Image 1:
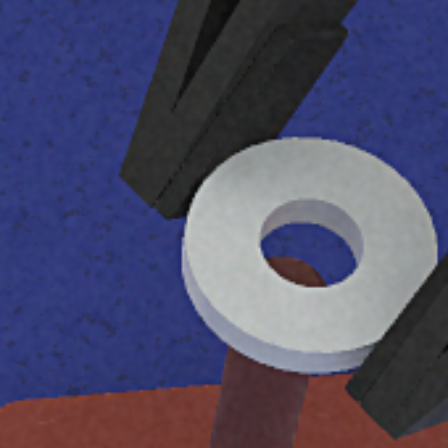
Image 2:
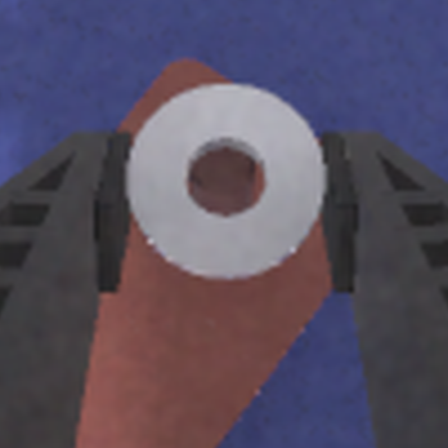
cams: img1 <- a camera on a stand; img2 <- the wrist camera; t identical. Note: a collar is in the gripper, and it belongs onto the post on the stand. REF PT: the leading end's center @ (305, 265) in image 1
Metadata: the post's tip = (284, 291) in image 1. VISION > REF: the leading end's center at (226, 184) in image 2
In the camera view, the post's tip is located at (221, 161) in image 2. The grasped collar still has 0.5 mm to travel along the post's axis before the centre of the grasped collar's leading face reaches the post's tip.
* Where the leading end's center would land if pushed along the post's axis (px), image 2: (226, 186)
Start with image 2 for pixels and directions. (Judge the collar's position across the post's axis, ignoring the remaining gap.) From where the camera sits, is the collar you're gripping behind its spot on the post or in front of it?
In front
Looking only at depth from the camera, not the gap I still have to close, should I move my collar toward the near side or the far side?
Toward the far side.
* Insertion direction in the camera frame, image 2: [0.02, 0.44, 0.90]
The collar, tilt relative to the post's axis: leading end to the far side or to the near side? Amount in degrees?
Far side, 2°
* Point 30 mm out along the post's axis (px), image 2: (220, 76)
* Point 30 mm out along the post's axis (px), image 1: (323, 117)
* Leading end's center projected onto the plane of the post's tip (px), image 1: (304, 268)
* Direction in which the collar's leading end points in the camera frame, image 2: [0.03, 0.41, 0.91]
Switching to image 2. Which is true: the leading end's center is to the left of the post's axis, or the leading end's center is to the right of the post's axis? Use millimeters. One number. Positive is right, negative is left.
0.5
